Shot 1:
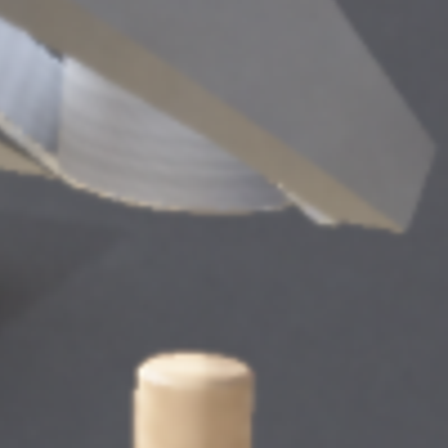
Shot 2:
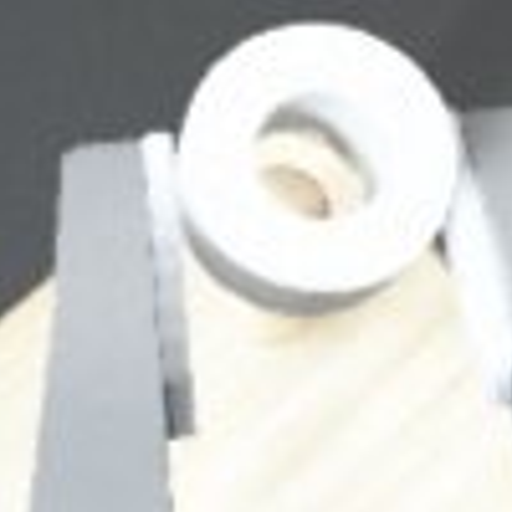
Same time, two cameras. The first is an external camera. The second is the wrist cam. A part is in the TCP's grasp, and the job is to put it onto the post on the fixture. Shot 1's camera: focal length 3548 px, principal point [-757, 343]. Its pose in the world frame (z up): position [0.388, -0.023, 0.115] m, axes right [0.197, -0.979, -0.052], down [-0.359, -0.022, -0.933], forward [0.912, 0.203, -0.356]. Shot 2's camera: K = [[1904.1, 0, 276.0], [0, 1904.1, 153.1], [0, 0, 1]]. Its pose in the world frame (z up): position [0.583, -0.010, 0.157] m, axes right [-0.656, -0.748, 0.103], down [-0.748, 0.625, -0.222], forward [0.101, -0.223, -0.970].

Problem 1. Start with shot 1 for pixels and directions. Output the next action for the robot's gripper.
Swing the part's rear end 3 degrees left and 5 degrees away from the camera, pivoting on its leading end. Shift the part 0.8 mm right and 2.4 mm away from the camera. Then guide it straight on.
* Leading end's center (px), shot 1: [188, 174]
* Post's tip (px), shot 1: [196, 366]
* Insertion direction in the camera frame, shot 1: [0.03, 0.97, 0.25]
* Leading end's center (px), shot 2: [300, 192]
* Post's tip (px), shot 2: [280, 210]
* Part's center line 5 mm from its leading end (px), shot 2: [312, 169]
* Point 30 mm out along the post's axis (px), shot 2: [298, 46]
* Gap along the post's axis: 12.2 mm
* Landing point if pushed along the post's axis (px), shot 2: [292, 245]
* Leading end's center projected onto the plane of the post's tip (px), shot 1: [181, 376]
